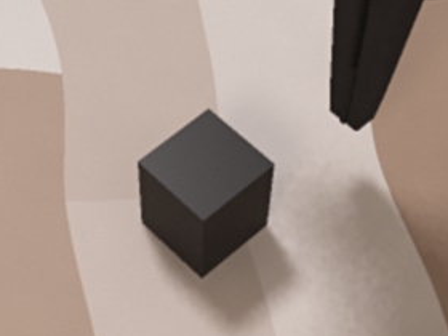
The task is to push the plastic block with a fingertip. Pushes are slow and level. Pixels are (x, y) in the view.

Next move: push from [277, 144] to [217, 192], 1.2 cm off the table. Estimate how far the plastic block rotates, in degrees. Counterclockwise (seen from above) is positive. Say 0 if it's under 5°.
0

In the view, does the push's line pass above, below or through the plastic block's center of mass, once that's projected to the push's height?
Through it

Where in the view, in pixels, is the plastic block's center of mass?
[205, 194]

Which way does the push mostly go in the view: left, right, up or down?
left
